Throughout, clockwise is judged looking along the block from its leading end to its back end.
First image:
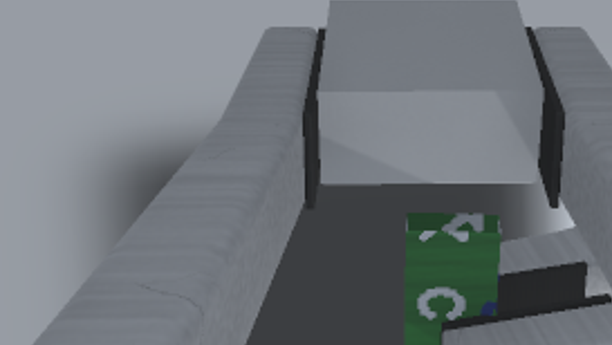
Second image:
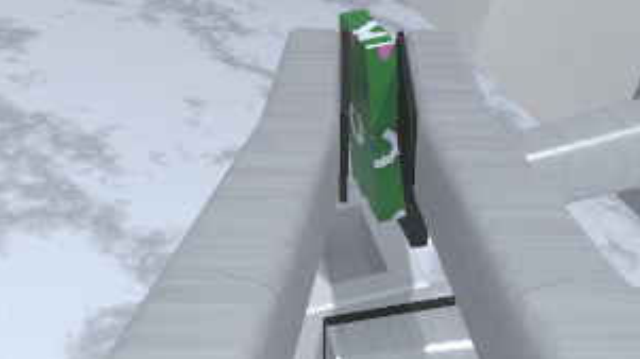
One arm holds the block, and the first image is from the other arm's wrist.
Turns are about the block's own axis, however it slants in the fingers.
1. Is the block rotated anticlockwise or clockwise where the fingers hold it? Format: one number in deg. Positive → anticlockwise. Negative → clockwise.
-17.1
